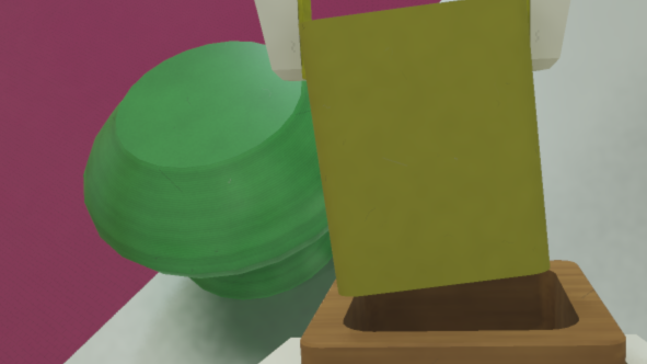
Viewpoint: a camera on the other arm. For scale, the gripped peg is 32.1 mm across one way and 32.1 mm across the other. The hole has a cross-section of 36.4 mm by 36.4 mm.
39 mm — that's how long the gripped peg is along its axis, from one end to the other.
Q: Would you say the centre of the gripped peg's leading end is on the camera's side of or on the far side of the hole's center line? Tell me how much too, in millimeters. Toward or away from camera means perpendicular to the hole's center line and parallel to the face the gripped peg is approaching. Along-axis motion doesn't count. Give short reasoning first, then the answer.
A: Leading end at (438,258), hole at (458,295)
Gap along the axis ≈ 7.0 mm
Pushed straight in, it lands at (439,298)
Its miss has a component of 3.4 px towards the camera
Scale that way ≈ 1.72 px/mm
Offset = 3.4 / 1.72 = 2.0 mm
So: camera's side, 2.0 mm
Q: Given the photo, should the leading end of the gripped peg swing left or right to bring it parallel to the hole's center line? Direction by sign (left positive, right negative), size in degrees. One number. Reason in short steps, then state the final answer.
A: Leading end at (438,258)
30 mm back along its center line: (416,77)
If it were straight, that would be at (433,76)
The difference has a component of 16.4 px left
At about 6.27 px/mm, that's 16.4 / 6.27 = 2.6 mm
Its back end leans asin(2.6 / 30) = 5° that way, so its leading end points right
So: 5
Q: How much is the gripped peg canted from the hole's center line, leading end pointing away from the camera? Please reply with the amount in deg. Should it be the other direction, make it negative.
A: 0
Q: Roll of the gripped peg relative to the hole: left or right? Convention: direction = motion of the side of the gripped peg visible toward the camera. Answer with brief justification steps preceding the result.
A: Across its leading end, its midline runs from (343,270) to (533,246)
Matched to the hole, that would run from (344,268) to (535,248)
So it's rolled about 5° right
So: right
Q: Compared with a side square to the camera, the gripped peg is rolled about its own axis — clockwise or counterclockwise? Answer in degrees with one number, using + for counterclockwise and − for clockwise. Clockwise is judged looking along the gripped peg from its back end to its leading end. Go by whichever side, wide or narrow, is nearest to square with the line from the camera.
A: 2
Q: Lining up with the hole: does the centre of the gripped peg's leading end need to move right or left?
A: right
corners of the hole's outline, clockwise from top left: (366,269), (552,266), (585,329), (337,332)
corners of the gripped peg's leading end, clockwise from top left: (349,248), (517,227), (554,271), (336,299)
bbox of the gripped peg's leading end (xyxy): [336, 227, 554, 299]
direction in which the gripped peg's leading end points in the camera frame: [0.13, 0.97, 0.20]
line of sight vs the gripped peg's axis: 76 degrees
